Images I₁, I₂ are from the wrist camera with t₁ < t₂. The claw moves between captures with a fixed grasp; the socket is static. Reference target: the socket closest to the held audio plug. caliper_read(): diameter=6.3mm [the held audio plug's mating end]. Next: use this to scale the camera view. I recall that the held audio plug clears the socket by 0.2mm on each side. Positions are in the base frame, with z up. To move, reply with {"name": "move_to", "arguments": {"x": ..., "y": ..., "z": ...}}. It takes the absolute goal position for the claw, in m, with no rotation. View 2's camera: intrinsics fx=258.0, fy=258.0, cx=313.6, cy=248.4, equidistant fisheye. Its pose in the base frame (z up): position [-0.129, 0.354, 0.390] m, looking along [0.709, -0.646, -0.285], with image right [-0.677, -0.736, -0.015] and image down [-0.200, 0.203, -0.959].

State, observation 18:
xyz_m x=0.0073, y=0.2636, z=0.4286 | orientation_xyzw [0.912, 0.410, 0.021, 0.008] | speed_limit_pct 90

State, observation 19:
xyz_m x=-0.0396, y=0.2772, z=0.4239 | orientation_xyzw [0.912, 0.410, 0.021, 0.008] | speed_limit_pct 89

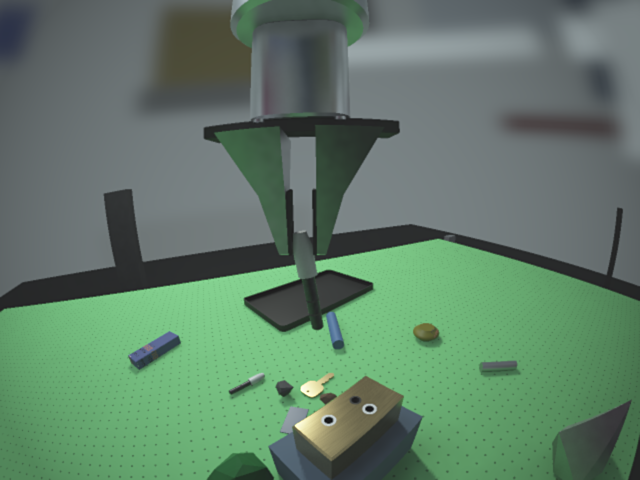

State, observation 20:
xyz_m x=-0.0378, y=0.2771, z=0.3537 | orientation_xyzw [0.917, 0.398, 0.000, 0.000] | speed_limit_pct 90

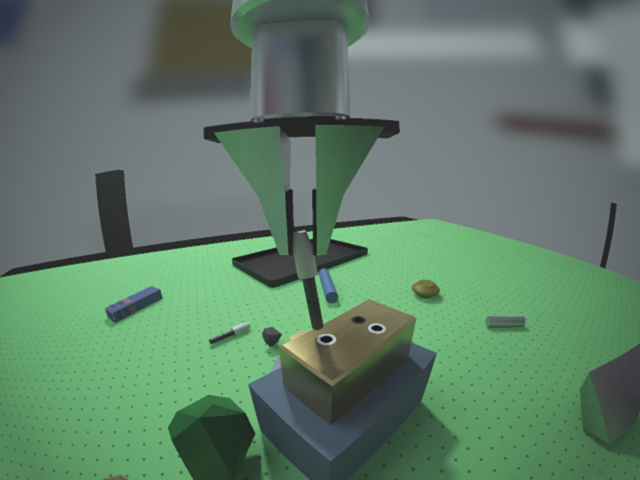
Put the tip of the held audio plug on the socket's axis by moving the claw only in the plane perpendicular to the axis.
{"name": "move_to", "arguments": {"x": -0.0436, "y": 0.2767, "z": 0.3537}}
